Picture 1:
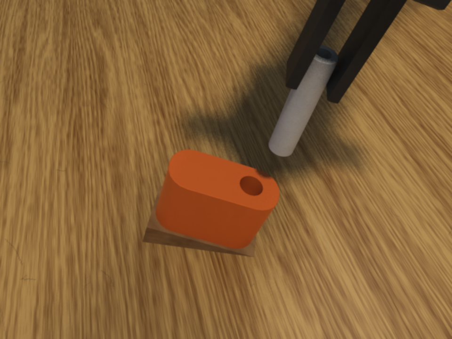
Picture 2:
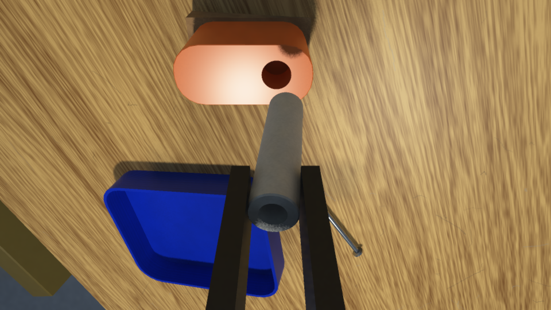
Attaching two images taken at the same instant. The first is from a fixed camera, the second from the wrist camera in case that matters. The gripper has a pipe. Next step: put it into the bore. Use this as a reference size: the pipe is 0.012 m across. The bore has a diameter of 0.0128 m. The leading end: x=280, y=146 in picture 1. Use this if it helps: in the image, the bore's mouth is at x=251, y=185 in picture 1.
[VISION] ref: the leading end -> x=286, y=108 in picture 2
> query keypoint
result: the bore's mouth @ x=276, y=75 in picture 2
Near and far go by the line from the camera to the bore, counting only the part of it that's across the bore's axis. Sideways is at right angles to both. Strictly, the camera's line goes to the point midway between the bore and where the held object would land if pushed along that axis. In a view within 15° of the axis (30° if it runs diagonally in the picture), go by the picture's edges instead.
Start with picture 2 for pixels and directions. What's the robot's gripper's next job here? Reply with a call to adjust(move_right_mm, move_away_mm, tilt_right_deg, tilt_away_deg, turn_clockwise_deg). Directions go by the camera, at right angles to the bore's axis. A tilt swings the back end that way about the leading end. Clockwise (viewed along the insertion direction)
adjust(-3.3, 0.1, 5, -1, 0)
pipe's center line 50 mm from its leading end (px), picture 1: x=322, y=56
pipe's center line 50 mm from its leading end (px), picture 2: x=273, y=209
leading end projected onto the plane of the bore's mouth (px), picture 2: x=284, y=74
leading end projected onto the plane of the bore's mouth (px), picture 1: x=257, y=187
